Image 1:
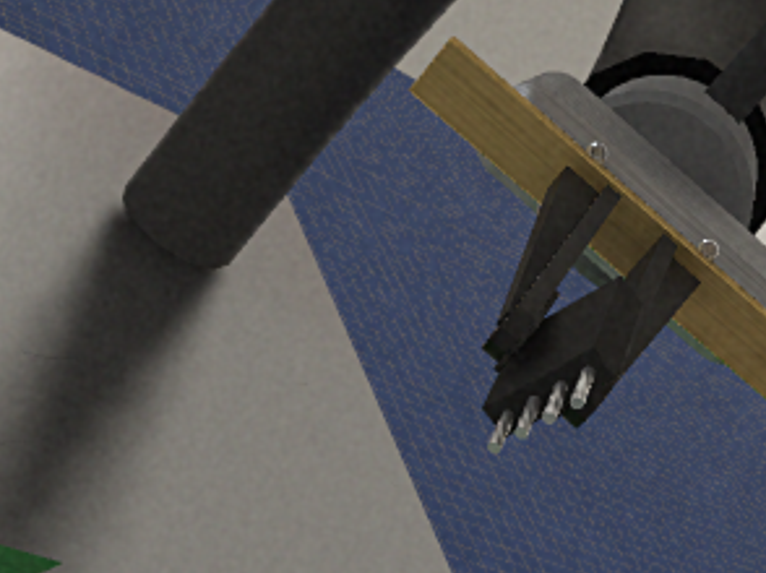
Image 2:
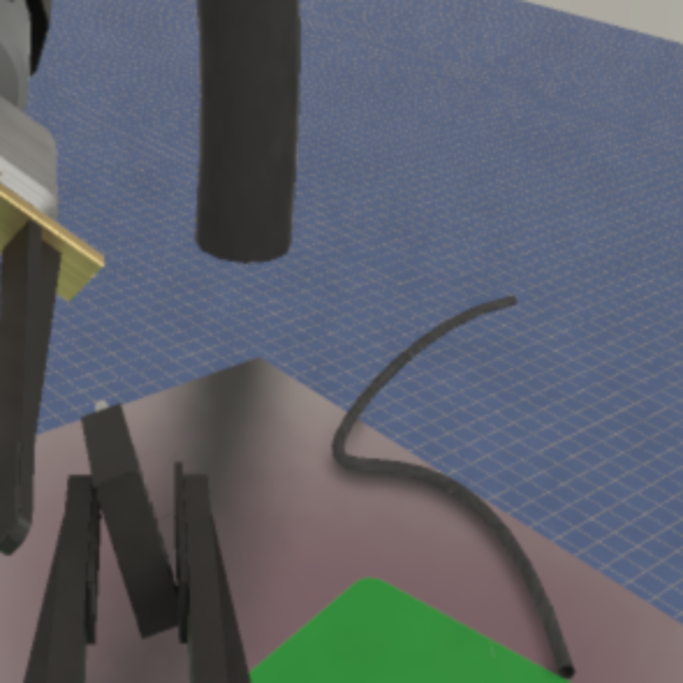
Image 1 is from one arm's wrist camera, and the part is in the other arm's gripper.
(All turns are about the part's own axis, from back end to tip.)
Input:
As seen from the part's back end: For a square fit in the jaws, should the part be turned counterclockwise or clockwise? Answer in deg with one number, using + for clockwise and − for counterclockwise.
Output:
17
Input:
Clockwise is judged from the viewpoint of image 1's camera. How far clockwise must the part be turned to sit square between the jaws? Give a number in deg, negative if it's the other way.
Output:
-17
